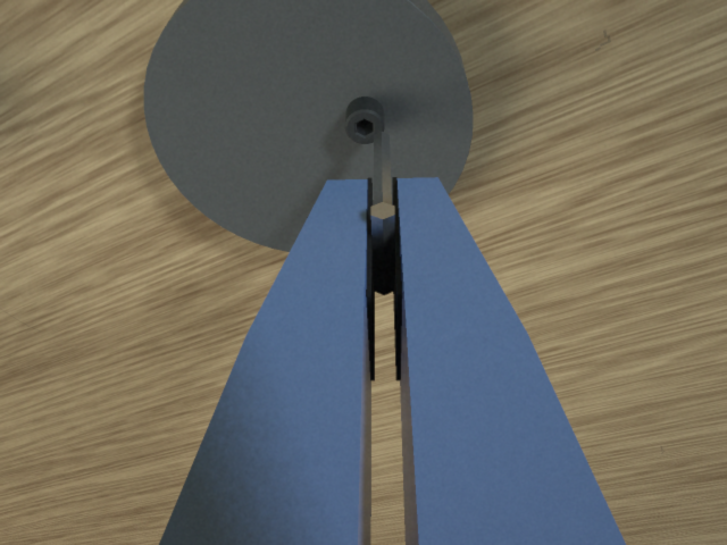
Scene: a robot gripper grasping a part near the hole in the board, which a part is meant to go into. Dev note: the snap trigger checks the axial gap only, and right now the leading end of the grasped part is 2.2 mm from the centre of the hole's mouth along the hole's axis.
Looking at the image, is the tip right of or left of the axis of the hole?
Right
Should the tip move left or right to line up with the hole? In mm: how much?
Left, 3 mm
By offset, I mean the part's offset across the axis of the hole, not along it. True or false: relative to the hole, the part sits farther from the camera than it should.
True
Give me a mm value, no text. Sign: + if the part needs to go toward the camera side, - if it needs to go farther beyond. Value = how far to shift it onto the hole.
1
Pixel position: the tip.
[381, 138]
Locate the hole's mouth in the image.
[364, 128]
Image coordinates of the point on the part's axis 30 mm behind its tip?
[383, 262]
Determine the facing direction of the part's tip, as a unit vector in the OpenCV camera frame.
[0.03, -0.72, 0.69]
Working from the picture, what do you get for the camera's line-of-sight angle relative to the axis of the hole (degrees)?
32 degrees
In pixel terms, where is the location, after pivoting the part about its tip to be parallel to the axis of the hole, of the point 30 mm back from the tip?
[383, 262]
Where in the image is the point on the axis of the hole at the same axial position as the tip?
[364, 135]
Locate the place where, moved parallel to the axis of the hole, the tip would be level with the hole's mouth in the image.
[381, 131]
